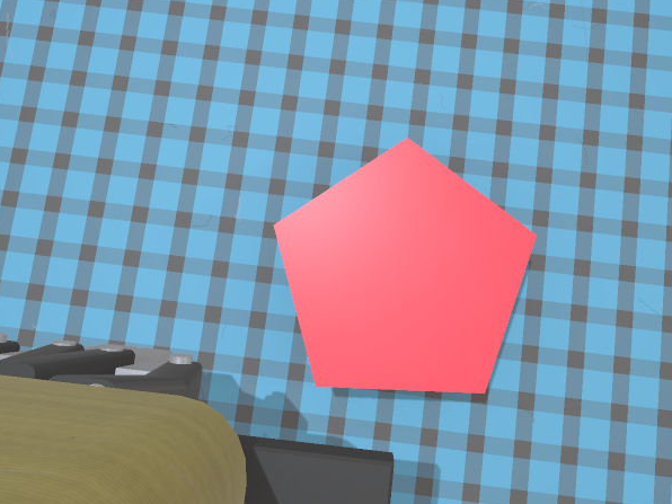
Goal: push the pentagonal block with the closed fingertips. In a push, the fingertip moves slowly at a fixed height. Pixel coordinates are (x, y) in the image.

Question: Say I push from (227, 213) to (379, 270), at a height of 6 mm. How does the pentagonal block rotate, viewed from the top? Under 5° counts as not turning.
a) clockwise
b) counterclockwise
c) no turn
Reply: c
